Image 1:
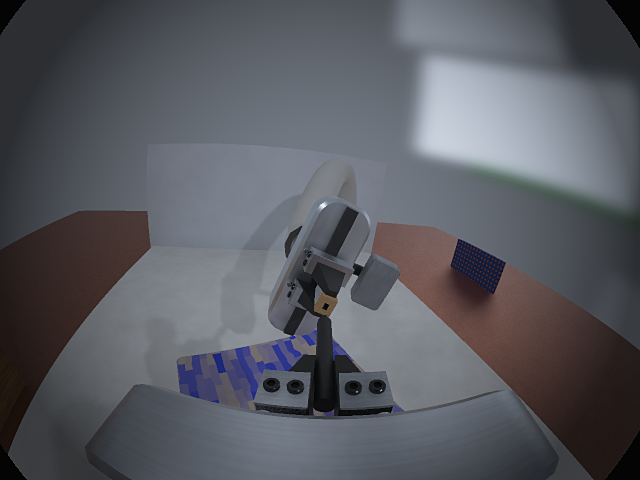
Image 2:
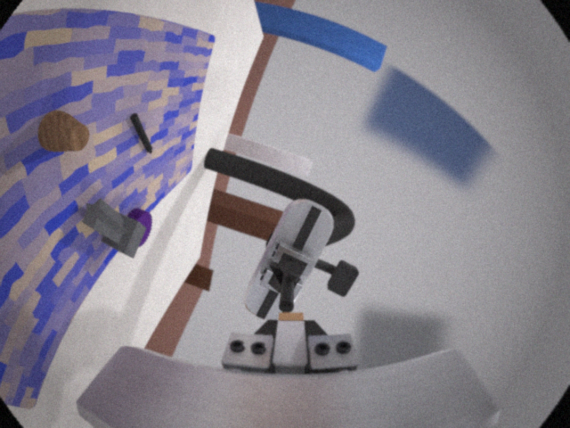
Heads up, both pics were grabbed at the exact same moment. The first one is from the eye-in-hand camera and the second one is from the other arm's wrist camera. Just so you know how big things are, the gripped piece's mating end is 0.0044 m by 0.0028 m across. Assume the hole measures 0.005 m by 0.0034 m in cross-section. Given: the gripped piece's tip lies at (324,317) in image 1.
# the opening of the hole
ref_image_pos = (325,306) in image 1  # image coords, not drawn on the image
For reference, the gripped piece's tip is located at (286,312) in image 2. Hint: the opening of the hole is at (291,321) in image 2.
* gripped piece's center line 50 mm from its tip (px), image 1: (324,369)
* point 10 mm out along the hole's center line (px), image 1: (325,313)
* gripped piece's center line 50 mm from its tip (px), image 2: (287,281)
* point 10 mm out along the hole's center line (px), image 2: (291,312)
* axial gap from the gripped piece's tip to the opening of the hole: 0.0101 m
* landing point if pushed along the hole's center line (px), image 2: (285,320)
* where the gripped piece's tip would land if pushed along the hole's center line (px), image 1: (324,310)
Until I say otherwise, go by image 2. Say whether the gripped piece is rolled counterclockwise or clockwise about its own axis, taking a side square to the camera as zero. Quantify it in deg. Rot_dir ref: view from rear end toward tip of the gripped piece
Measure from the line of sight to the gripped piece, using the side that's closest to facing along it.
Unclear from this view: somewhere between 0° and 38° counterclockwise. A closer look or another angle would help.
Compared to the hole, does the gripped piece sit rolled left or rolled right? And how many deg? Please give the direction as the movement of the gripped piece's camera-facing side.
Hard to tell from this view: probably between 3° right and 41° right. A closer look or another angle would help.
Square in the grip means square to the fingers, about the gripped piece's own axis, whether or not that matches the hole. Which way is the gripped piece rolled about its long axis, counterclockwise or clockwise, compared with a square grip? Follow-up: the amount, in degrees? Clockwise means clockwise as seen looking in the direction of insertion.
Unclear from this view: probably between 39° clockwise and 1° clockwise. I'd look again from closer, or from another side.
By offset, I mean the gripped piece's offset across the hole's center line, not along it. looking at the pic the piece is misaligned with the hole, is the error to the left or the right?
to the left
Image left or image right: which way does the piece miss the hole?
Image left
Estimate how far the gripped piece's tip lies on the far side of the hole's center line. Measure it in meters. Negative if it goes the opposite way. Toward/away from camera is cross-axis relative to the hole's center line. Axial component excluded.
-0.0002
